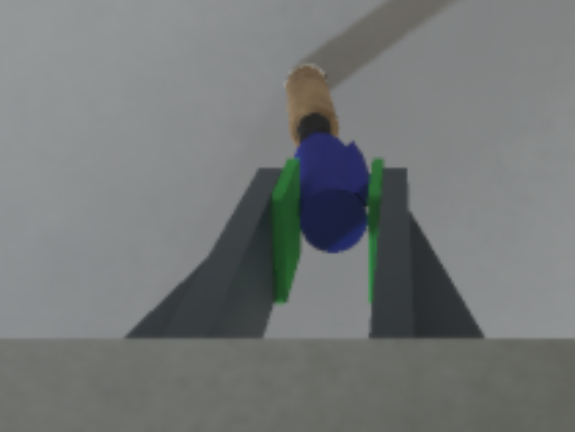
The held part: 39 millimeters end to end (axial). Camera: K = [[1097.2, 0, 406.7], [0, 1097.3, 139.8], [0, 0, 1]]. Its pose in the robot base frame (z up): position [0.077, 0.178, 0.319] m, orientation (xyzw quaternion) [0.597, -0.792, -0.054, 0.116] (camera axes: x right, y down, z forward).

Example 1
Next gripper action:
It's lined up and straight, so push it straight on.
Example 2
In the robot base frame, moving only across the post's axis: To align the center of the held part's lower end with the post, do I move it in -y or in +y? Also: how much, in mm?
0 mm
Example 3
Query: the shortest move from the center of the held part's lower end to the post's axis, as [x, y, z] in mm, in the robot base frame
[-0.1, 0.4, 0.0]
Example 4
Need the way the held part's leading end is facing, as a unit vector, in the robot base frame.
[0.00, 0.00, -1.00]
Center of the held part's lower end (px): (322, 160)
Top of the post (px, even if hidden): (317, 149)
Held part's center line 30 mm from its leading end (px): (330, 205)
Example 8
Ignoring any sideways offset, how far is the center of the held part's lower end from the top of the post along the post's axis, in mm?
Can't tell exactly from nearly end-on: about 0 to 19 mm. A side view would help.
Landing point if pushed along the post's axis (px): (319, 148)
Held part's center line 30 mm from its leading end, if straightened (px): (330, 205)
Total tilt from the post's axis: 0.1 degrees
